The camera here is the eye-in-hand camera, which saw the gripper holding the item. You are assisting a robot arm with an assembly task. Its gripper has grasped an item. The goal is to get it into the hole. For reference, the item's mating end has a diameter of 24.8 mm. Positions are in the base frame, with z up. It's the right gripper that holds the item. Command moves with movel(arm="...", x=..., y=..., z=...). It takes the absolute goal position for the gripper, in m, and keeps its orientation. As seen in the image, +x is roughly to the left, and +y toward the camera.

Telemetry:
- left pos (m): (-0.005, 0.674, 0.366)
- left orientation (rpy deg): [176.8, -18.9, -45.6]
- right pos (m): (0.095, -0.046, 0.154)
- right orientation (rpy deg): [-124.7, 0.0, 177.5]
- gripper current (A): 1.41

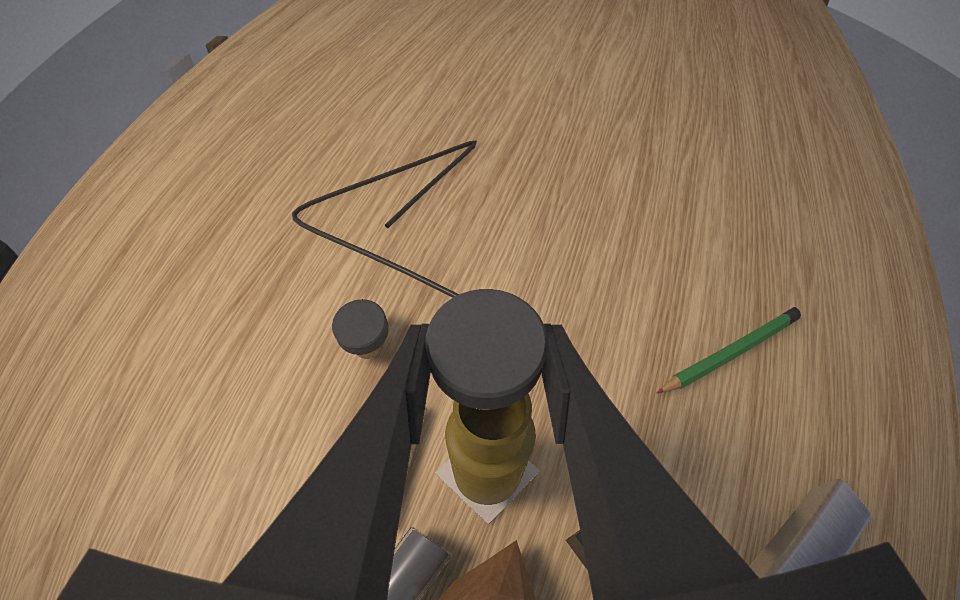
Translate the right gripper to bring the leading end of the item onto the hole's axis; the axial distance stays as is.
movel(arm="right", x=0.092, y=-0.043, z=0.154)
